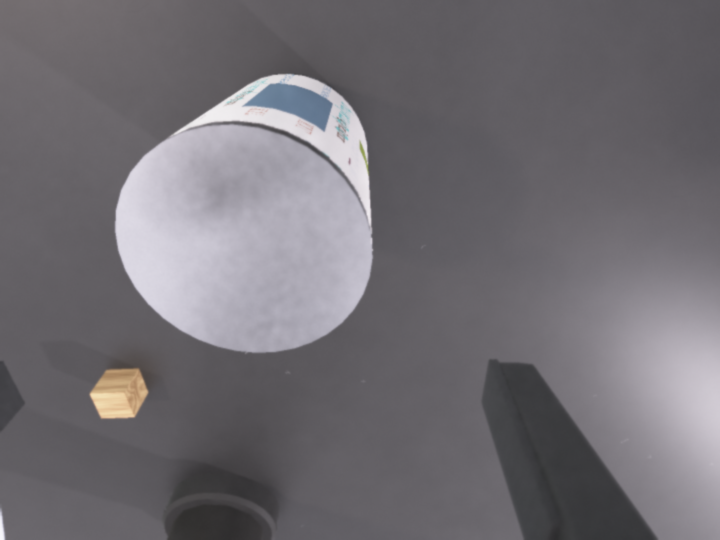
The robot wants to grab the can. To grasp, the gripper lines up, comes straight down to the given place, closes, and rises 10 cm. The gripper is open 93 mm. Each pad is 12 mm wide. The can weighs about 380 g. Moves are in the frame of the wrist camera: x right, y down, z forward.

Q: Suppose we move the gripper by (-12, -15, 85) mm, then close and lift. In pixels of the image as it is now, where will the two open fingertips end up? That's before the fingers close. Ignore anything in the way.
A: (152, 289) and (393, 288)

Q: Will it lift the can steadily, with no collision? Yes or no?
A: No

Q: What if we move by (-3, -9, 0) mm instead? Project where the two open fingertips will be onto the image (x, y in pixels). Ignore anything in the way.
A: (3, 337) and (471, 335)

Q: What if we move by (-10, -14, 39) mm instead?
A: (85, 300) and (411, 299)
